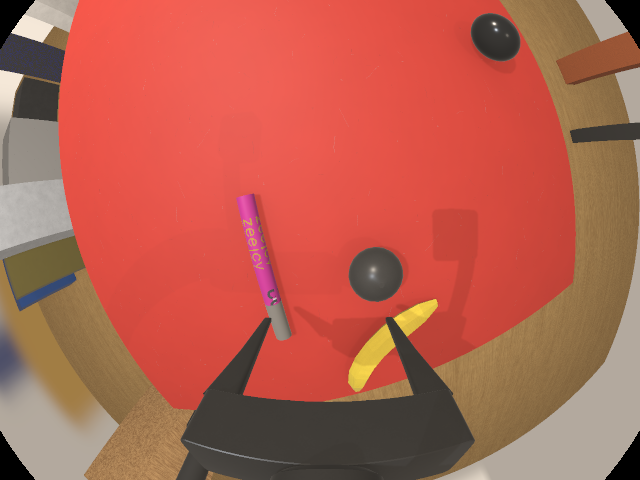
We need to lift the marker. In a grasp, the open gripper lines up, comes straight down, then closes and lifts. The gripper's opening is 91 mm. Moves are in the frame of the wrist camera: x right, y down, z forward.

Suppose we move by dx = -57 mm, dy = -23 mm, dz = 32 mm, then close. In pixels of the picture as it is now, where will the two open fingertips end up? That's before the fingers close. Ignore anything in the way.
[221, 282] and [315, 285]

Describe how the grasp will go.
It's held firmly, and lifts cleanly.

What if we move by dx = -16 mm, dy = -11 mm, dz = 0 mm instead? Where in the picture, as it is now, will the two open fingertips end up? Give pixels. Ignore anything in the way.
[252, 305] and [367, 306]

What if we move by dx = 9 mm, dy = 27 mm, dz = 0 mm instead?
[283, 350] and [393, 348]

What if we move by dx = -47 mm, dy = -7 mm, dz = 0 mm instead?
[217, 307] and [326, 312]

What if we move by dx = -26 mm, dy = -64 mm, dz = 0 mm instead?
[238, 239] and [354, 238]

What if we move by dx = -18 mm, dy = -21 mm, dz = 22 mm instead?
[256, 287] and [360, 288]

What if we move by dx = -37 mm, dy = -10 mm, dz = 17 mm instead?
[235, 299] and [337, 302]
